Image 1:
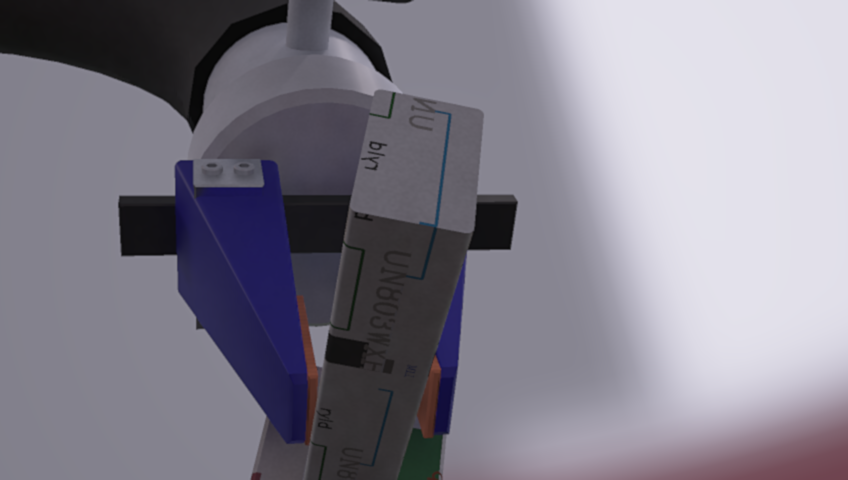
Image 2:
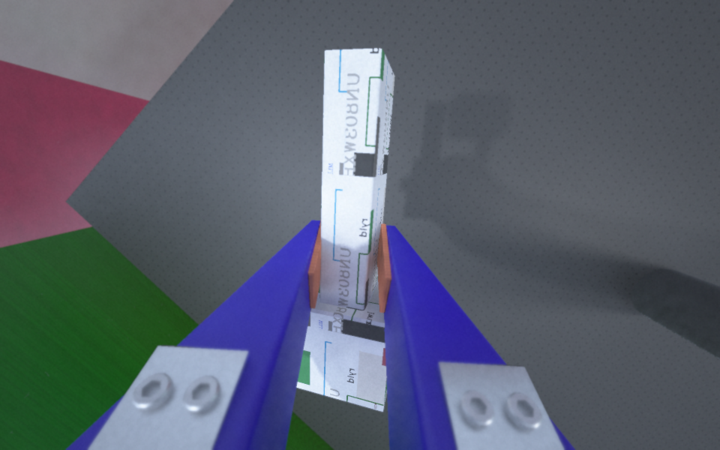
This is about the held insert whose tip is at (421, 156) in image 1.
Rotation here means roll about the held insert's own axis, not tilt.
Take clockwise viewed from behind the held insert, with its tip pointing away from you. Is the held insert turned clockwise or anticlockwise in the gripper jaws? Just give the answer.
anticlockwise
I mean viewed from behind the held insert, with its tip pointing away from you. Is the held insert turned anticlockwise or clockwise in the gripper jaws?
anticlockwise
